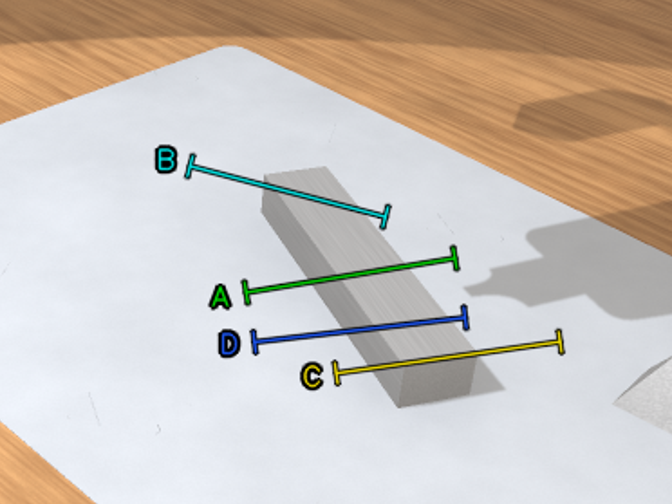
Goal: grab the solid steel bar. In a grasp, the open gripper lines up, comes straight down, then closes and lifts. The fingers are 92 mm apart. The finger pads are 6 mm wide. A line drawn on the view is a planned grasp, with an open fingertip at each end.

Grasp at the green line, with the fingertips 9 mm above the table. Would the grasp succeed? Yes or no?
Yes
